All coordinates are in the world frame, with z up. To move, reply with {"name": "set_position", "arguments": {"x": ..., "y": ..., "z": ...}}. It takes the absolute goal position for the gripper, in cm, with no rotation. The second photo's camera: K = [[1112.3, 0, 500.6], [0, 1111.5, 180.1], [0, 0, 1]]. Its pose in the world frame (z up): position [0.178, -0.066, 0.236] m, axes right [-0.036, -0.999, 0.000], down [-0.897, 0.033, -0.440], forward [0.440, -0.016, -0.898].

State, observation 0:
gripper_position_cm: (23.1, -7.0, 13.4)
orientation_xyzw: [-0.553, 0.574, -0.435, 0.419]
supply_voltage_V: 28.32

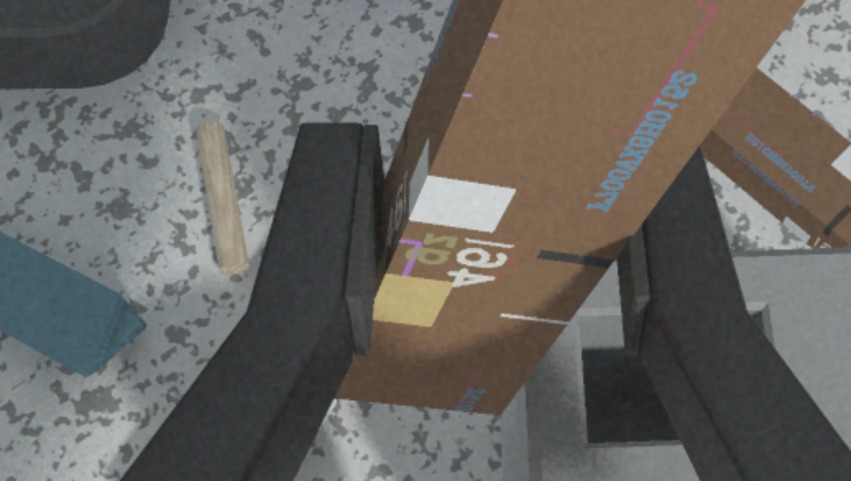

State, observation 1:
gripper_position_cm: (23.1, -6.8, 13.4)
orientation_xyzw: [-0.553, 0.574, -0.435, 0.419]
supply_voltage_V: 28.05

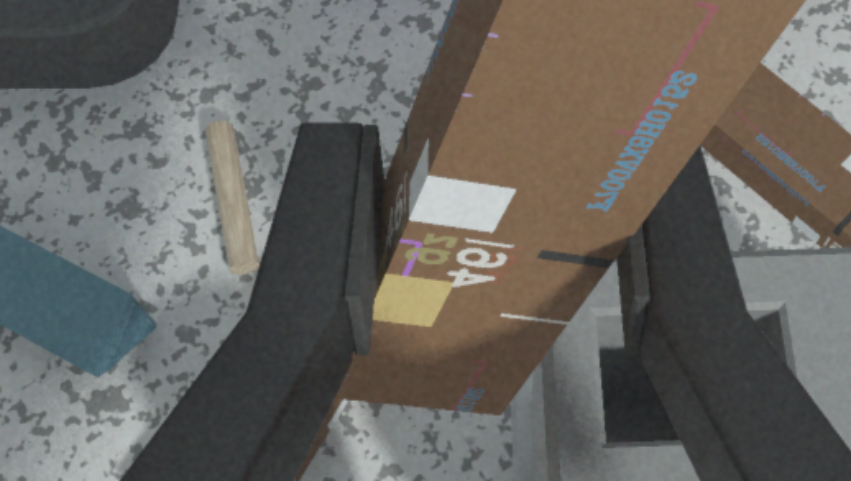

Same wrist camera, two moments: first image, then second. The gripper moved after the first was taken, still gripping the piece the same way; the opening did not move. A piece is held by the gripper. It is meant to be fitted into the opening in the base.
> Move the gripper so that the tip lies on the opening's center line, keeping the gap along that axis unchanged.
{"name": "set_position", "arguments": {"x": 23.0, "y": -10.3, "z": 13.4}}
